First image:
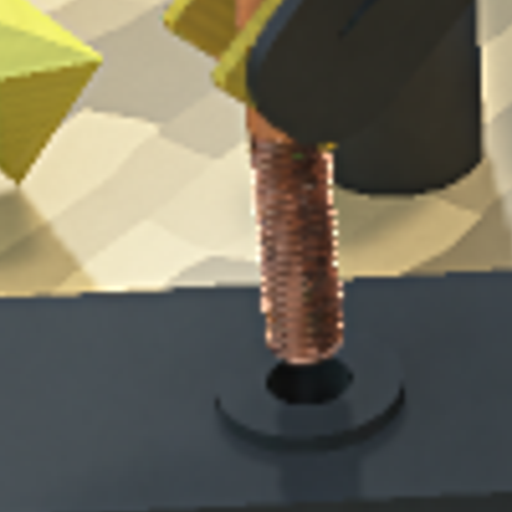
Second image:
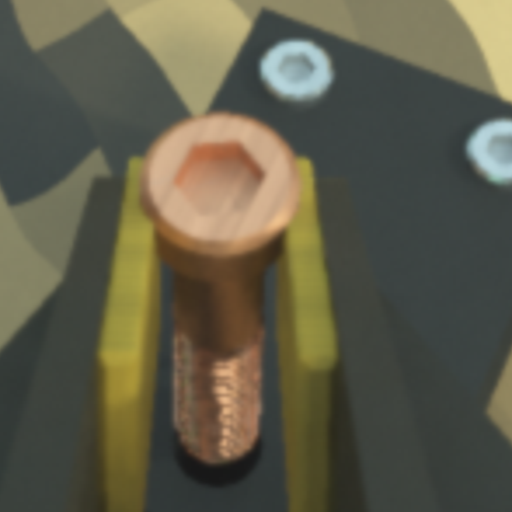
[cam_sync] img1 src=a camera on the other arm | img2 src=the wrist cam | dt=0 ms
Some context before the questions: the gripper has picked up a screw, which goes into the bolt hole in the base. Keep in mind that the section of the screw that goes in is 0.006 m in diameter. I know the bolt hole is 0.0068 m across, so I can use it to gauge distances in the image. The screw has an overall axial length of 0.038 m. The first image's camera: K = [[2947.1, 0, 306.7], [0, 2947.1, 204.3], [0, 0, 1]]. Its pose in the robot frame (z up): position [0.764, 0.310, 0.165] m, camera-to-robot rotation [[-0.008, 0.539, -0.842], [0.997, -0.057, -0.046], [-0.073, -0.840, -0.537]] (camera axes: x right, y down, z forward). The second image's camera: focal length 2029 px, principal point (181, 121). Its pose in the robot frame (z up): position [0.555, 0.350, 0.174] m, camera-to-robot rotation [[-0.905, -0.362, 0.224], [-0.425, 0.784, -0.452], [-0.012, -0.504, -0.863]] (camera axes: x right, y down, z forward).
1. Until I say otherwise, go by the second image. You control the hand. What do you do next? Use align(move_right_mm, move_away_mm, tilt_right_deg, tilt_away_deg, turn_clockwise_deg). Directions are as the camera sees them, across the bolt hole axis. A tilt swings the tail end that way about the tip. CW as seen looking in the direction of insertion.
align(0.0, 0.0, 0, 0, 0)
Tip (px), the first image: (305, 342)
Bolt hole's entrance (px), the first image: (309, 379)
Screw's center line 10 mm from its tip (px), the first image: (296, 234)
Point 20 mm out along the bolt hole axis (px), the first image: (289, 161)
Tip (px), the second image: (217, 426)
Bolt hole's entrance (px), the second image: (217, 444)
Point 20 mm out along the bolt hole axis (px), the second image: (218, 333)
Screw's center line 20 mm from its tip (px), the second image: (218, 310)
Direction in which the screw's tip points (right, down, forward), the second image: [0.01, 0.50, 0.86]
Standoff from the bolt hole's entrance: 3.6 mm
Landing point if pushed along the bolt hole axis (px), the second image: (217, 444)
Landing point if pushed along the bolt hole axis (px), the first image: (309, 379)
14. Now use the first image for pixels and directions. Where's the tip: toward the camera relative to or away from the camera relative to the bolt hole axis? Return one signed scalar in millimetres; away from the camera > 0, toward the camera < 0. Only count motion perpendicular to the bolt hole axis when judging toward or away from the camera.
0.0
